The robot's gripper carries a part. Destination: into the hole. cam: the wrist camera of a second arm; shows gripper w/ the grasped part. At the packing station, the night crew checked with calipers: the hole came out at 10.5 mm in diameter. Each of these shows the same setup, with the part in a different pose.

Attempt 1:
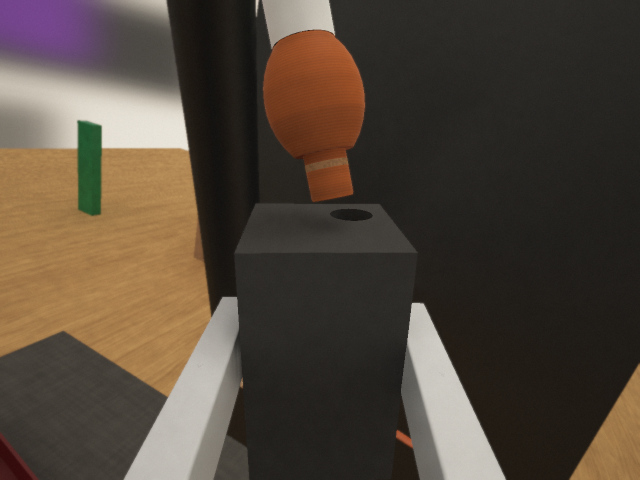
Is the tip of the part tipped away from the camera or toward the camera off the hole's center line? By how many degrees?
11.9° toward
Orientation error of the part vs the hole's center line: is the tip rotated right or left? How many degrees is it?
12.9° right
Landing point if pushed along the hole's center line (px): (331, 225)

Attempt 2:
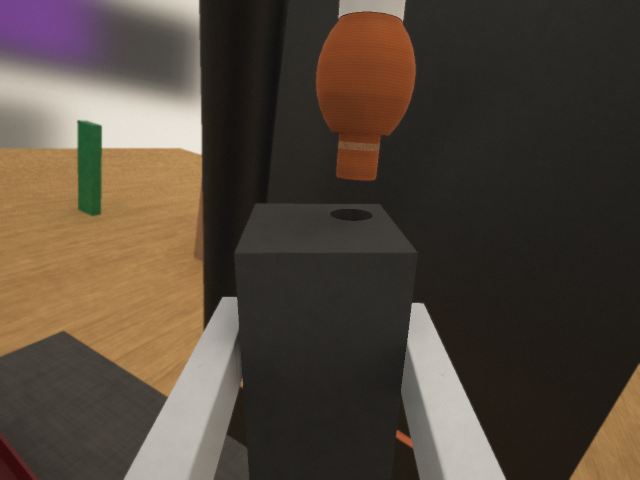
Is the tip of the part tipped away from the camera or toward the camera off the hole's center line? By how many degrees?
4.7° toward
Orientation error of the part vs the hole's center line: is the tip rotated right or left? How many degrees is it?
2.4° left
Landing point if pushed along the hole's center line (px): (353, 217)

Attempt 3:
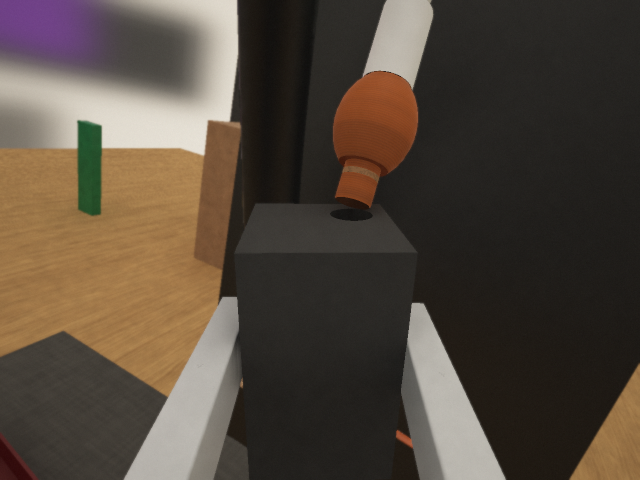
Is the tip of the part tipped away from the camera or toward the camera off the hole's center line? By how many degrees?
28.7° toward
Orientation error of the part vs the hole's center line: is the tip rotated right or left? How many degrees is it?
13.1° left
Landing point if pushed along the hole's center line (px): (351, 212)

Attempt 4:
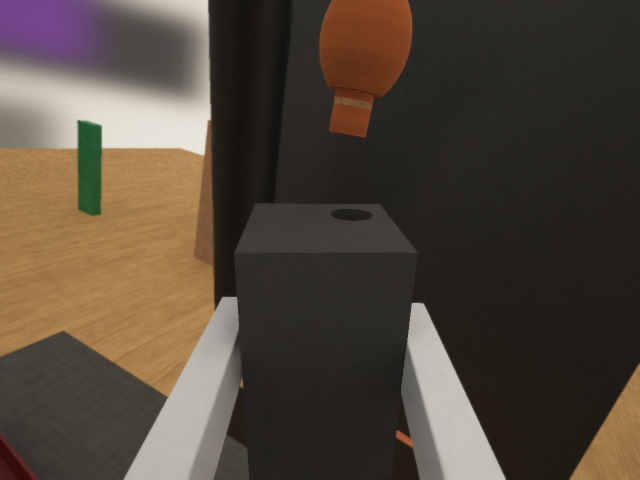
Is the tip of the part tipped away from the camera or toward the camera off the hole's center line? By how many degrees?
4.4° toward
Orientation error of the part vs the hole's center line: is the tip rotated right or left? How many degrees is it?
8.8° left
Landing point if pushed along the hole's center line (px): (344, 206)

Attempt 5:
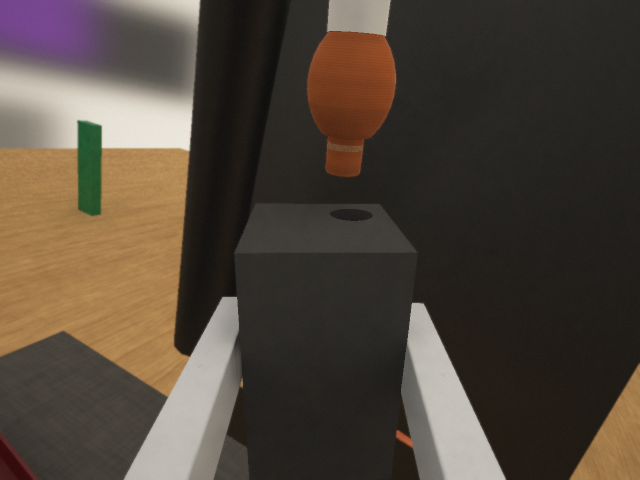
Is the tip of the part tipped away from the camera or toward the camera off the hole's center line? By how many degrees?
5.7° away
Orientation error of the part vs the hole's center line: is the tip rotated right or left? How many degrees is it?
3.5° left
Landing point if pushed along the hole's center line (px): (341, 203)
